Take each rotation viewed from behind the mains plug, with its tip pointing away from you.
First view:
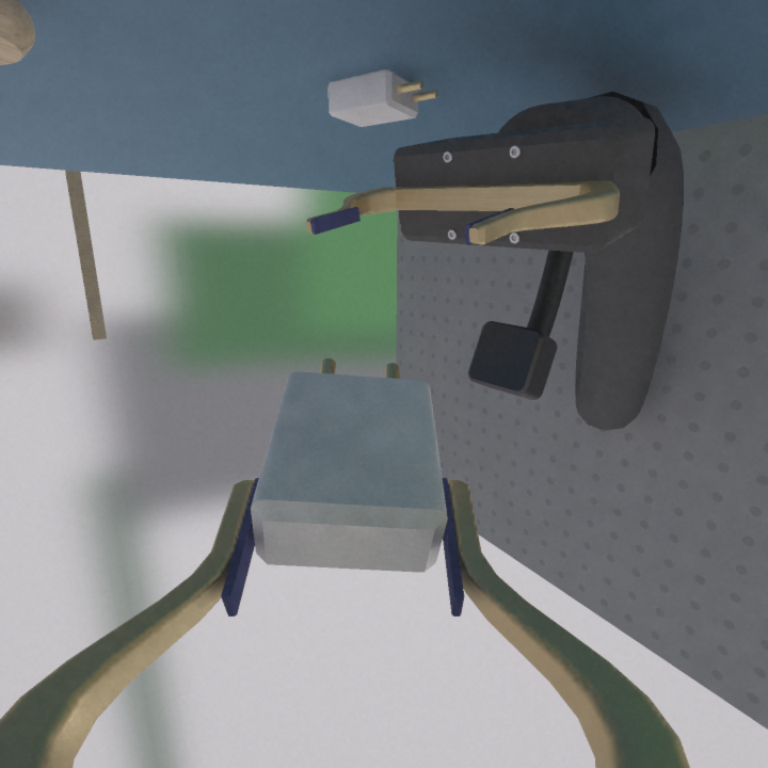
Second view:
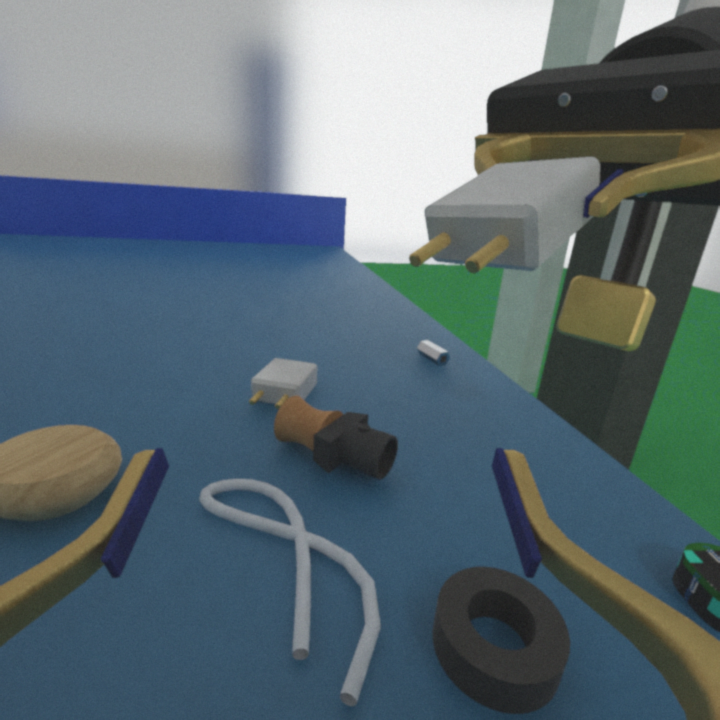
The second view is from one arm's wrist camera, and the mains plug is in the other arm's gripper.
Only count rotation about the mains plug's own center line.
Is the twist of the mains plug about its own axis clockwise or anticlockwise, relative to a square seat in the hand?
Clockwise
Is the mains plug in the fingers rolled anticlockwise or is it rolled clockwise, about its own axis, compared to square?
Clockwise
